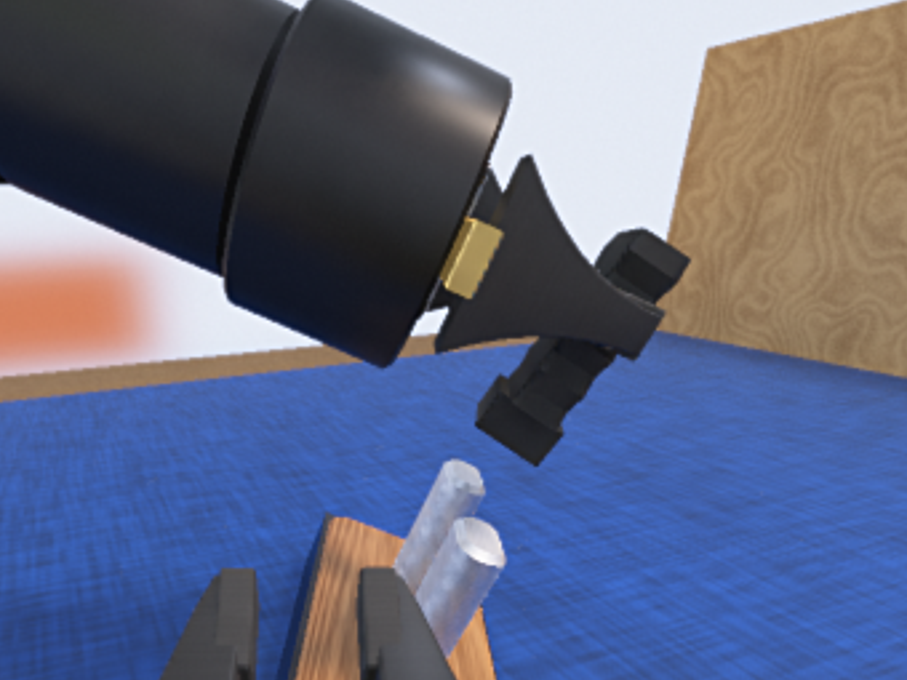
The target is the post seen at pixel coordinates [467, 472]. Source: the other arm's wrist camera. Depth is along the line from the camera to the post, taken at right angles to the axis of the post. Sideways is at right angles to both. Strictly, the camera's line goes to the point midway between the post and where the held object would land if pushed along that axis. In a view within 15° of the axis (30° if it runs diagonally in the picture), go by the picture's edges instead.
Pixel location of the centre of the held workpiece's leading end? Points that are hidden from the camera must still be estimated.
(505, 434)
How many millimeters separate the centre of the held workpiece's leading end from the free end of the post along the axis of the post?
20.4 mm
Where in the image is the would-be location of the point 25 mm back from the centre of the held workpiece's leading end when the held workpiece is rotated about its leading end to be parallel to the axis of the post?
(550, 350)
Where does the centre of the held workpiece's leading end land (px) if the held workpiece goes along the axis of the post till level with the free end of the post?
(472, 494)
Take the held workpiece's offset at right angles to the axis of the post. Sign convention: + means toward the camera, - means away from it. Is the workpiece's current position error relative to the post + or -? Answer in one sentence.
The error is +.
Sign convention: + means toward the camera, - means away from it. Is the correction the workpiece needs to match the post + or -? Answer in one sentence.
The correction is -.
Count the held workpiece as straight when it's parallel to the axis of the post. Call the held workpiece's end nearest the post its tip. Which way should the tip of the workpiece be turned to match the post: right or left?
Right
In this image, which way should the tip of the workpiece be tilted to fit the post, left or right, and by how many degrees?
Right, 9 degrees
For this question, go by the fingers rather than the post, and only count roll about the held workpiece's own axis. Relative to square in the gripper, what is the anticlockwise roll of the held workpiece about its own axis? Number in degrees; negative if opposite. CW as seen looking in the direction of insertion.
-9
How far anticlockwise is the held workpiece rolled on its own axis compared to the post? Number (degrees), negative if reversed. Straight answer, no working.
-9
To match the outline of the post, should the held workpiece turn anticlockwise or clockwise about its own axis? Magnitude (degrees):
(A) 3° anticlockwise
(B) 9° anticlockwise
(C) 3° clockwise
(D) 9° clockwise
B
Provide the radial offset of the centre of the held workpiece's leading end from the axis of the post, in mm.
18.4
